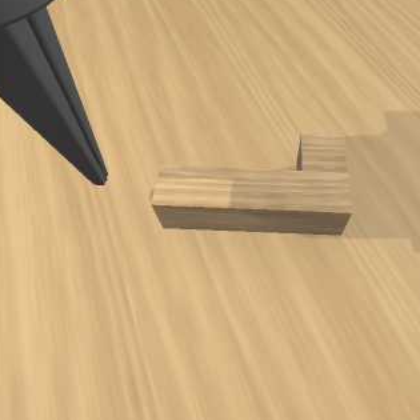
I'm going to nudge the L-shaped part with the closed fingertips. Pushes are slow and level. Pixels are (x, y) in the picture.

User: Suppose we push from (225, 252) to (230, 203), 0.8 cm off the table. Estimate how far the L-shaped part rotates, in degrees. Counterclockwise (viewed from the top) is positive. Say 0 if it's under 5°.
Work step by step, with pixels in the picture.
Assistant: In the picture, it goes mostly up.
The center of mass is at (268, 193). Projected to the push's height, it's at (267, 199).
The push's line passes left of the center of mass.
Pushing up, left of the center of mass, turns it clockwise.
Answer: -19
